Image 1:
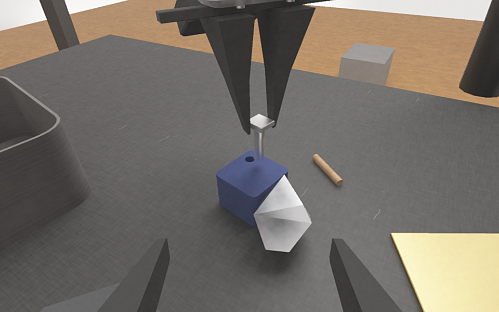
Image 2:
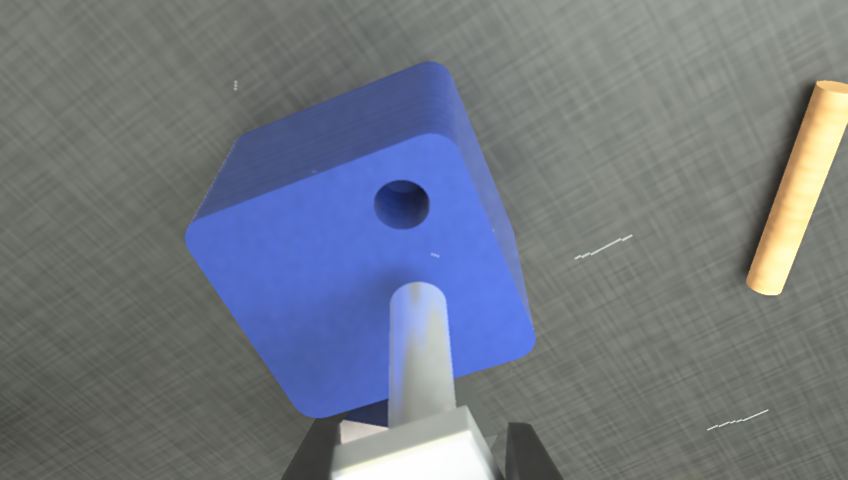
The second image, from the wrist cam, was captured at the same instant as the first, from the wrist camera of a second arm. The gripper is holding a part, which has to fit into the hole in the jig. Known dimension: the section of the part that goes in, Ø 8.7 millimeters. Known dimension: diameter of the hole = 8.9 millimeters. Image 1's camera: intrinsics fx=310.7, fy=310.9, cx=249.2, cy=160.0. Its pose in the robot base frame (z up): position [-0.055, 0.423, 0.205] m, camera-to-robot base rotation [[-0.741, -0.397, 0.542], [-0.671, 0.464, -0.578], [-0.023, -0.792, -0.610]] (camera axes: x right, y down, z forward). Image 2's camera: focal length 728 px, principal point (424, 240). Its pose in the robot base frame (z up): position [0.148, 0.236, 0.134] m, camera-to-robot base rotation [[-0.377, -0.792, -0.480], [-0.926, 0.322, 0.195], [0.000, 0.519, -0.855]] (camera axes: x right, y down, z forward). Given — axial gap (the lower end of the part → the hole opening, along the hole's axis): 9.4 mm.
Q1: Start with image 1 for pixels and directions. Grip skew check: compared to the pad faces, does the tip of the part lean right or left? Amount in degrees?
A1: 2 degrees left
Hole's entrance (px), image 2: (401, 205)
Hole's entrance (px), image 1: (249, 159)
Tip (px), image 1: (258, 157)
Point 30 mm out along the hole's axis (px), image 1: (249, 131)
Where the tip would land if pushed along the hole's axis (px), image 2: (418, 271)
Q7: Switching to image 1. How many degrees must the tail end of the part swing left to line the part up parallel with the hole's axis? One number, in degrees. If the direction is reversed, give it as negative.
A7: 2
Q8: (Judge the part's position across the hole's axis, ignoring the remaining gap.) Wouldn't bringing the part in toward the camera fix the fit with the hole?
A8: No
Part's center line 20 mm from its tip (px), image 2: (421, 397)
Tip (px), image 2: (418, 304)
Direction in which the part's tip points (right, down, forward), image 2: [-0.03, -0.53, 0.85]
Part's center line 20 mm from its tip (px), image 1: (259, 138)
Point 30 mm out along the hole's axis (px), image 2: (395, 323)
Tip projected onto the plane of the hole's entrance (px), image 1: (258, 166)
